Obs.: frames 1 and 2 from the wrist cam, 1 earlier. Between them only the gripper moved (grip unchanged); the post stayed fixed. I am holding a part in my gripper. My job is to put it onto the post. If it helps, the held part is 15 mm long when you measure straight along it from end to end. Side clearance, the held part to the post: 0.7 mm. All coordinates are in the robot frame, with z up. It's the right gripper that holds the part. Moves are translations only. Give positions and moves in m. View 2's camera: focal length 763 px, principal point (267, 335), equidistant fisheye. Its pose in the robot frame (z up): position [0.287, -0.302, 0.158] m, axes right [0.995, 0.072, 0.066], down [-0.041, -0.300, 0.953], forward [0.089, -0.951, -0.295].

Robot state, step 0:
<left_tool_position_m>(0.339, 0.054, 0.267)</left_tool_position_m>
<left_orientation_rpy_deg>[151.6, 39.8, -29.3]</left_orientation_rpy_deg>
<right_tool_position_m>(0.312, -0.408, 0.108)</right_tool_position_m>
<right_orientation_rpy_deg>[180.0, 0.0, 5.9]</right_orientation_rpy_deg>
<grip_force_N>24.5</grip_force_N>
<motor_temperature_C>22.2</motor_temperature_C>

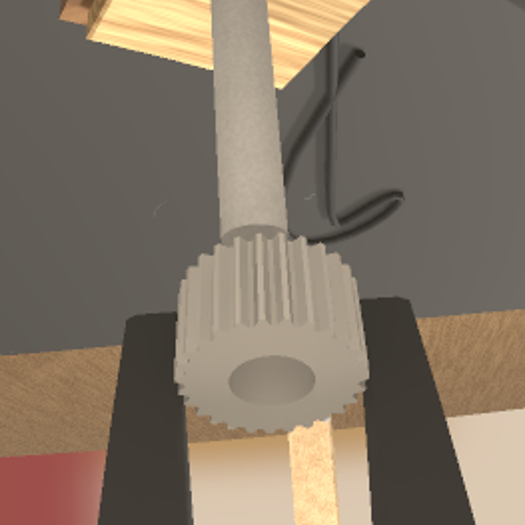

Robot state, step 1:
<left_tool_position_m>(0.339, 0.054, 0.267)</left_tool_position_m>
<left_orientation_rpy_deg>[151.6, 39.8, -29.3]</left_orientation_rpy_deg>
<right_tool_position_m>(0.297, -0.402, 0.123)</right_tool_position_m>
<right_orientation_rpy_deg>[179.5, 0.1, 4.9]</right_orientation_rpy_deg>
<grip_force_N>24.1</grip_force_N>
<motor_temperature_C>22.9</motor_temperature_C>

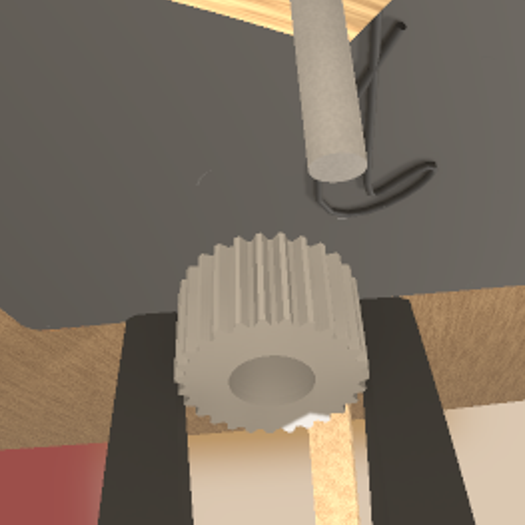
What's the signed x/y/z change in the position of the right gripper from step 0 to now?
(-0.015, 0.006, 0.015)
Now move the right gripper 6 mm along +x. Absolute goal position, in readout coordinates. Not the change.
(0.303, -0.402, 0.123)
